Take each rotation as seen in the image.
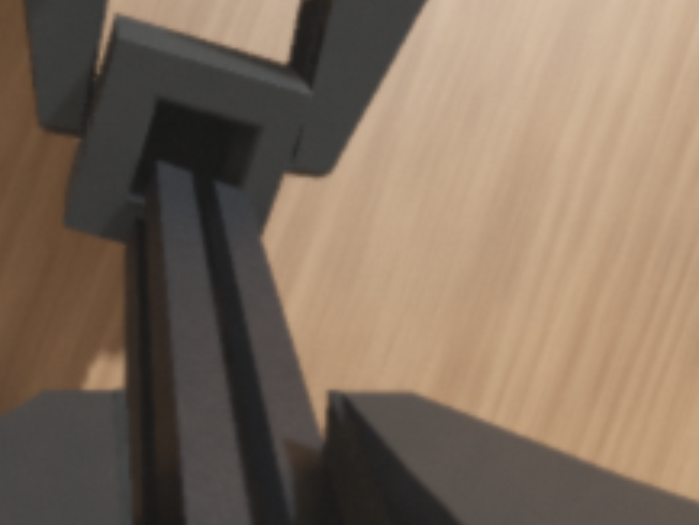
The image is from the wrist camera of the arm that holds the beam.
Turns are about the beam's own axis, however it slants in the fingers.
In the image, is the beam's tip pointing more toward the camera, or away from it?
Away
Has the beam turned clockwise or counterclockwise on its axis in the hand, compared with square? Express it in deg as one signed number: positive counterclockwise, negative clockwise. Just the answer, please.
-19
